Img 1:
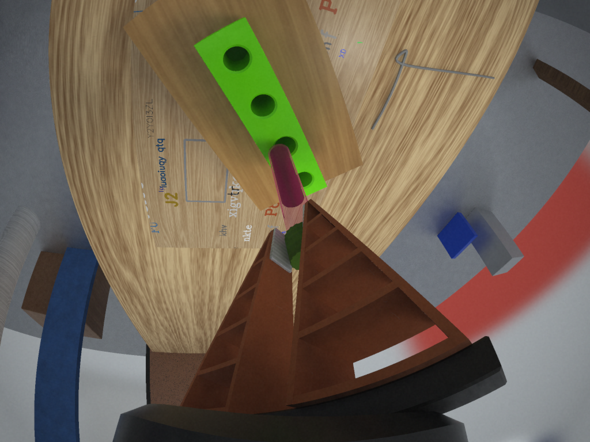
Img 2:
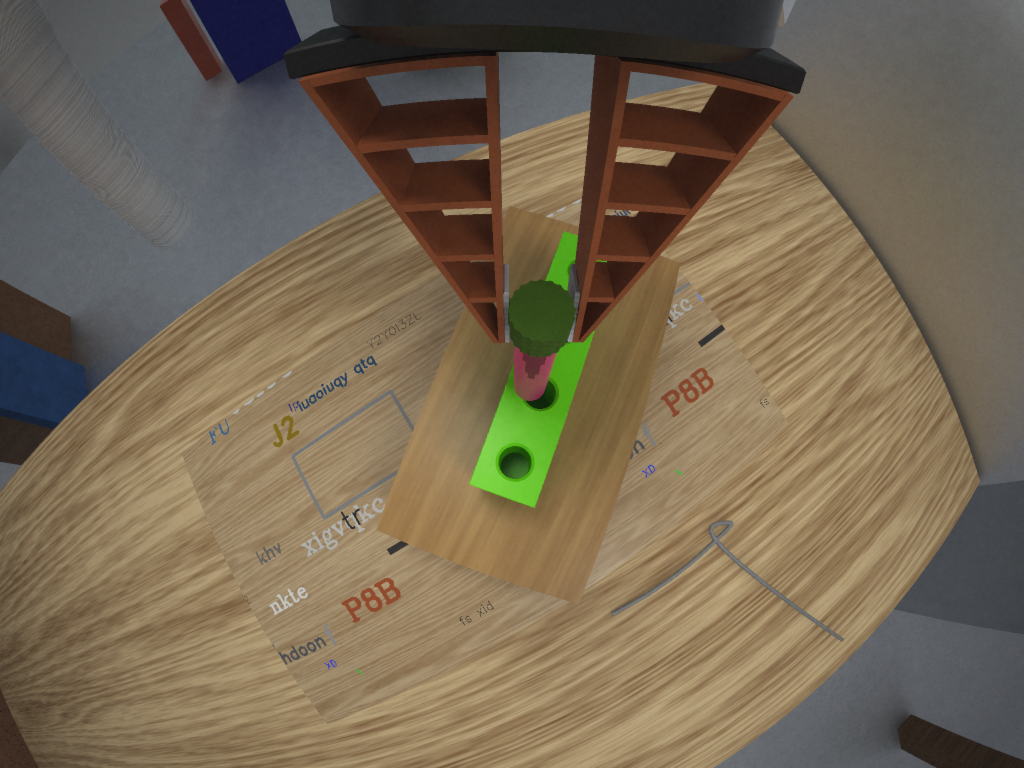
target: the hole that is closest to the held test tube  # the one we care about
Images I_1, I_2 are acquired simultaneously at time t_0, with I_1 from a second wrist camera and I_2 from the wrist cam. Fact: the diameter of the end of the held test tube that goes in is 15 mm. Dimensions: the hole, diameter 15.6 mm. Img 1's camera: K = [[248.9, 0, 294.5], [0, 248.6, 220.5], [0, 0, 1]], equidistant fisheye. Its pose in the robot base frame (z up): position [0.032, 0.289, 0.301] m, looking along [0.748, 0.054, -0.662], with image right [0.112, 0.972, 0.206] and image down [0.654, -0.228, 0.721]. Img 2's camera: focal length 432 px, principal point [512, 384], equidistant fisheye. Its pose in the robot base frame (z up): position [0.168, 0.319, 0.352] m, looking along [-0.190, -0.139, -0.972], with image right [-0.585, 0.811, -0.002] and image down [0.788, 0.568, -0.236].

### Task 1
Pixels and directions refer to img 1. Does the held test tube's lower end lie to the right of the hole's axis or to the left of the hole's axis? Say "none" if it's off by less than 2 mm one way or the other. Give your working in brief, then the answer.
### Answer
Tip at [278, 152], hole at [285, 147]
Gap along the axis ≈ 3.4 mm
Pushed straight in, it lands at [277, 149]
Its miss has a component of 8.0 px to the left
Scale that way ≈ 1.42 px/mm
Offset = 8.0 / 1.42 = 5.6 mm
Answer: Left
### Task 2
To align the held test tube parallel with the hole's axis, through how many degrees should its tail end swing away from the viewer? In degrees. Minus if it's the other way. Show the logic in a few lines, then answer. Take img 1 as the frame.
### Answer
Tip at [278, 152]
50 mm back along its center line: [293, 199]
If it were straight, that would be at [293, 199]
The difference has a component of 0.0 px toward the viewer
At about 1.32 px/mm, that's 0.0 / 1.32 = 0.0 mm
Its tail end leans asin(0.0 / 50) = 0° that way
Answer: 0
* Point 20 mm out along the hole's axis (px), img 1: [290, 162]
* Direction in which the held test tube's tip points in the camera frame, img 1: [-0.21, -0.72, 0.66]
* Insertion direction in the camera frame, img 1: [-0.21, -0.72, 0.66]
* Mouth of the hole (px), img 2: [540, 392]
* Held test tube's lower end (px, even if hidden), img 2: [529, 385]
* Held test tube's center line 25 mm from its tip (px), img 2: [531, 371]
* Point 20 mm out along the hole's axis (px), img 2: [542, 382]
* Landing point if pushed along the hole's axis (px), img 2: [529, 387]
